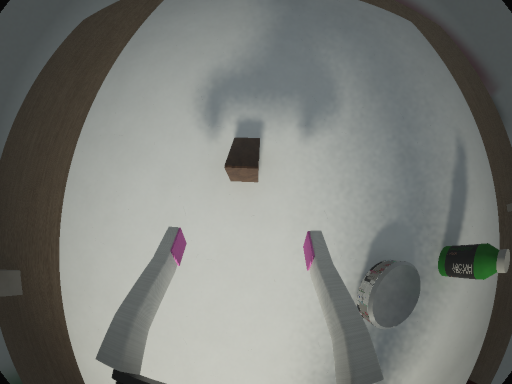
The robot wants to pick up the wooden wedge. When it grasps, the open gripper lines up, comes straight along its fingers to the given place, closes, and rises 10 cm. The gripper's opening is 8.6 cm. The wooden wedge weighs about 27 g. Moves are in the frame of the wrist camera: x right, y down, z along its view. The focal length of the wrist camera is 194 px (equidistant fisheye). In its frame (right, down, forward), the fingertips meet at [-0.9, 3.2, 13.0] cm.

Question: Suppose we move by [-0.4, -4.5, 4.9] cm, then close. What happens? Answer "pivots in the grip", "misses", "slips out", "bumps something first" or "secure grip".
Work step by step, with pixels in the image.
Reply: Open fingertips: [197, 178] and [288, 179]
Their height above the table: 4.4 cm
Way in: clear.
Between the pads: nothing. They close 0.6 cm short of it.
Answer: misses

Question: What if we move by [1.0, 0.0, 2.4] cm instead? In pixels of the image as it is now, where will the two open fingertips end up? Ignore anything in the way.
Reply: [205, 230] and [309, 231]

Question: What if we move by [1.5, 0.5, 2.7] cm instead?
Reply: [212, 235] and [313, 236]

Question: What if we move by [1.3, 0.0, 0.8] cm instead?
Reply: [203, 234] and [319, 235]

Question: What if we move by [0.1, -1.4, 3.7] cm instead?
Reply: [199, 211] and [296, 213]
